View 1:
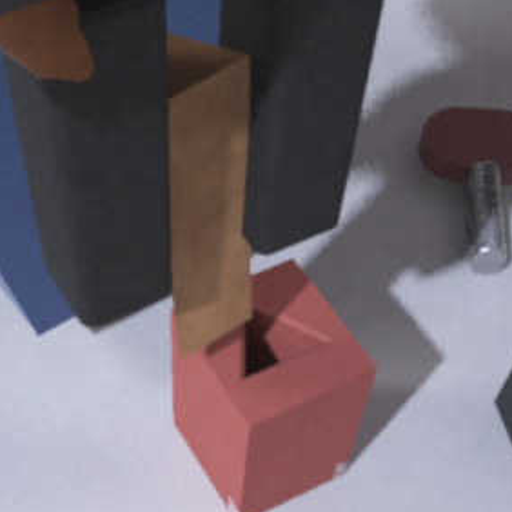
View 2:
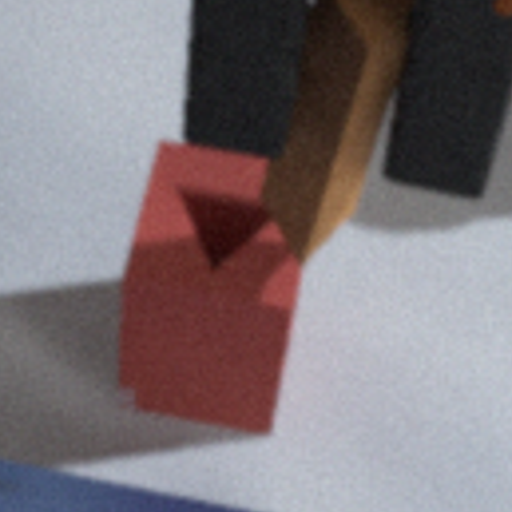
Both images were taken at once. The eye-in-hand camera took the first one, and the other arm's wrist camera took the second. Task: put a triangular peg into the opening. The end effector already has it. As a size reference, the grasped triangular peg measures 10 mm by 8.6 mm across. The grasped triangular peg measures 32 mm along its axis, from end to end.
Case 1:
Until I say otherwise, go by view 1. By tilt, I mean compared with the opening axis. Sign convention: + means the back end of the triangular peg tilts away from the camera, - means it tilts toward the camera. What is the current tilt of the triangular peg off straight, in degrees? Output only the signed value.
-3
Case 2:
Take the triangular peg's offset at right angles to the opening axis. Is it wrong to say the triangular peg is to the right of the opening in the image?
Yes
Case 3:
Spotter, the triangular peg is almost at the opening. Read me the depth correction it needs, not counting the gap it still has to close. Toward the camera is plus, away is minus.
-2.5 mm
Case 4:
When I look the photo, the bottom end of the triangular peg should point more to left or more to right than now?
left
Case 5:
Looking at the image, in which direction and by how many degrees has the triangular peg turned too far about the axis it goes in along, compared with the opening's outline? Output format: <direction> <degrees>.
counterclockwise 5
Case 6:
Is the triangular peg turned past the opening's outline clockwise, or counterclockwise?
counterclockwise
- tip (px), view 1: [202, 323]
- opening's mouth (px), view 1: [272, 338]
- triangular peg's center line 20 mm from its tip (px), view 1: [190, 184]
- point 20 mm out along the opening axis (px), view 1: [290, 204]
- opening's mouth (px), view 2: [224, 220]
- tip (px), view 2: [304, 225]
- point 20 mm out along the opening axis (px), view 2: [237, 90]
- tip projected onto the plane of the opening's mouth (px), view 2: [299, 253]
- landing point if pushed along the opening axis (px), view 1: [201, 349]
